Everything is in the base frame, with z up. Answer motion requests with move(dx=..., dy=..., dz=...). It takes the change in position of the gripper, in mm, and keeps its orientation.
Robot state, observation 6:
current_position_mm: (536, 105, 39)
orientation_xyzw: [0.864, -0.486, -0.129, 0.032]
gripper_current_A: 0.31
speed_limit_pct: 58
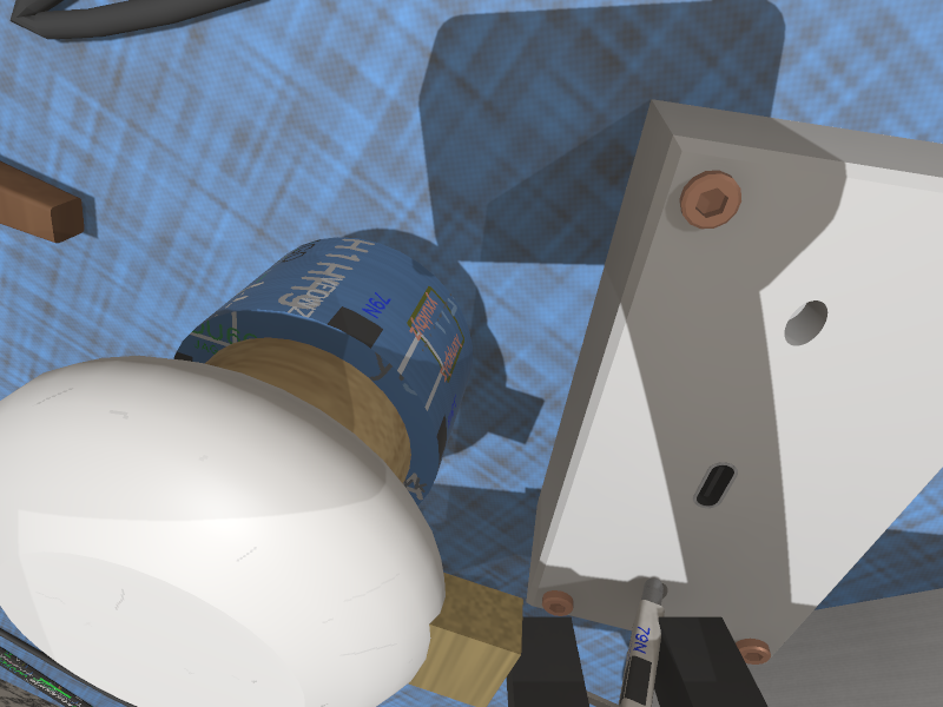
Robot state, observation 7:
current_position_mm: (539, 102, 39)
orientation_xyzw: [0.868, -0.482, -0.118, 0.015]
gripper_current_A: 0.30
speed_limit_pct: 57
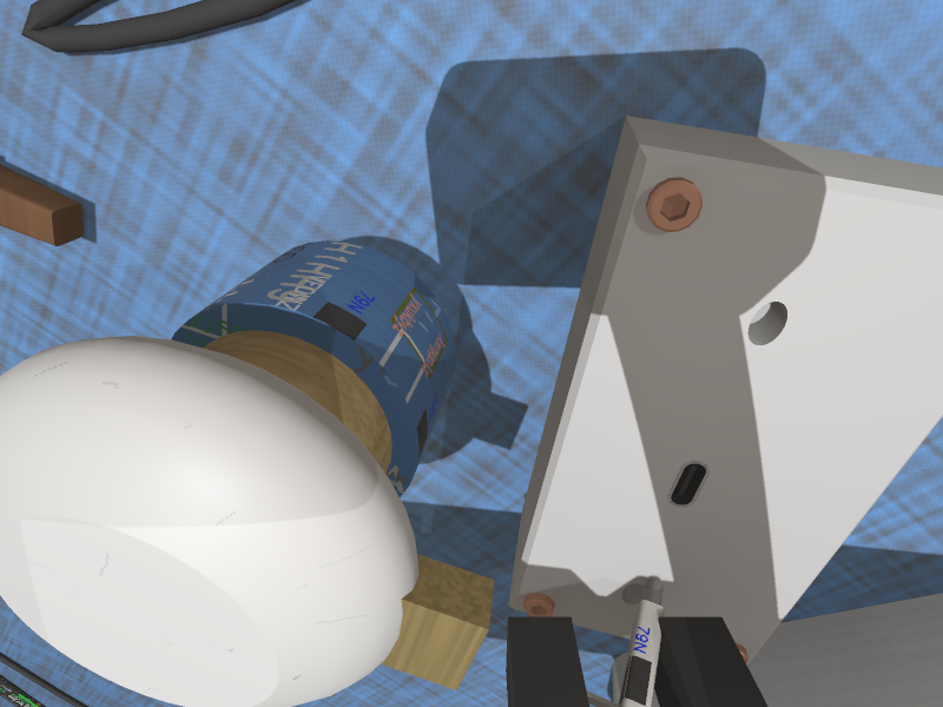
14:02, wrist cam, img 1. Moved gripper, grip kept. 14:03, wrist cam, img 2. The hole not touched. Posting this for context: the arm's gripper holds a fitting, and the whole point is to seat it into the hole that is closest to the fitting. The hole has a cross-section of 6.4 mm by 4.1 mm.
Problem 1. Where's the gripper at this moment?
(539, 102, 39)

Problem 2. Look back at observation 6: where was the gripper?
(536, 105, 39)
